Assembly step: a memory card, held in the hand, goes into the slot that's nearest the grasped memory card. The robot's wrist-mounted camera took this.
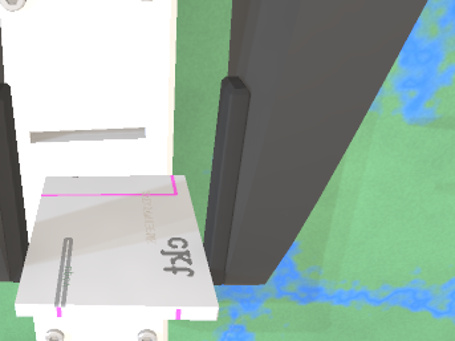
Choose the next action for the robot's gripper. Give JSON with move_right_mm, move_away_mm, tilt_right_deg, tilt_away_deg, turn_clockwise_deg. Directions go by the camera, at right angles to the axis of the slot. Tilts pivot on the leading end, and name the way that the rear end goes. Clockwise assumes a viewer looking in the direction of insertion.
{"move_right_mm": -5.7, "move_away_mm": -0.2, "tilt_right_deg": 0, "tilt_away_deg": -2, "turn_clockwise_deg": -2}
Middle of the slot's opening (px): (87, 135)
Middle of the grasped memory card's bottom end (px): (114, 180)
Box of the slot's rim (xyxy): [29, 127, 146, 143]
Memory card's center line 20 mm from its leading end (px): (114, 250)
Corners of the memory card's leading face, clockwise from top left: (45, 175), (184, 174), (183, 185), (46, 185)
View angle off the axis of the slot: 23 deg
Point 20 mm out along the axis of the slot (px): (81, 179)

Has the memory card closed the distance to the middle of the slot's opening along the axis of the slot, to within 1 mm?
No
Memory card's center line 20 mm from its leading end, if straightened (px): (113, 246)
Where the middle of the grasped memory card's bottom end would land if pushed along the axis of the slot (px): (114, 138)
